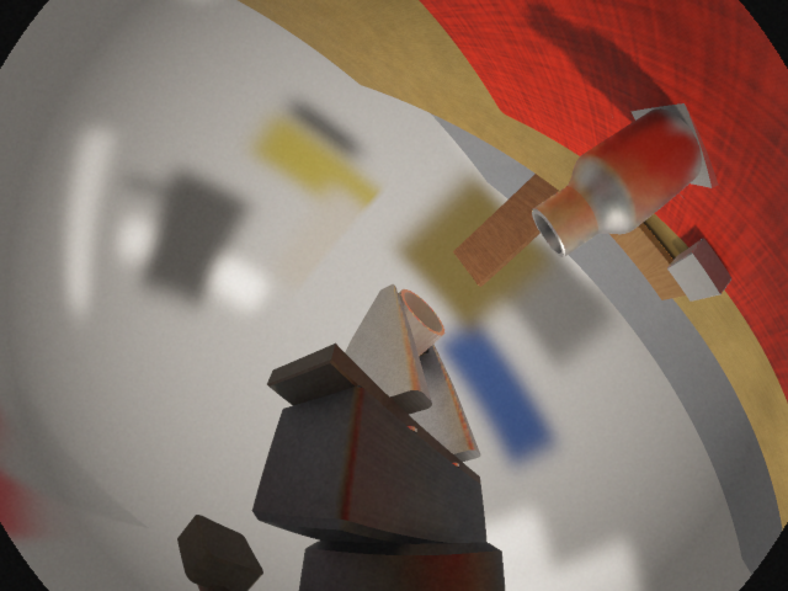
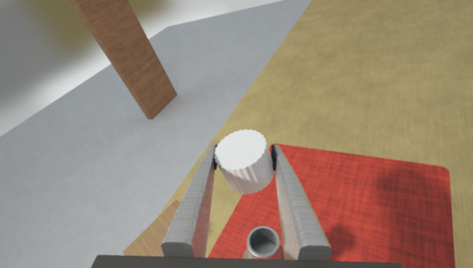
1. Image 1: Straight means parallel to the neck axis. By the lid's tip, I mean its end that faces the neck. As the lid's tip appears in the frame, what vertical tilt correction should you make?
Tip tilted down

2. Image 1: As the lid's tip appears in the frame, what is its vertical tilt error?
Tip tilted up

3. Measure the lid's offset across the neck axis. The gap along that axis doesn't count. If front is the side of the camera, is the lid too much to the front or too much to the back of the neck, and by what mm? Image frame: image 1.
Too much to the back, 6.1 mm.

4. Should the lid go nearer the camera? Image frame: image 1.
Yes

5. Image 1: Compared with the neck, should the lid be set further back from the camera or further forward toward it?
Further forward

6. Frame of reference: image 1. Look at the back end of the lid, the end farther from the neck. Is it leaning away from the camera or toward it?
Away
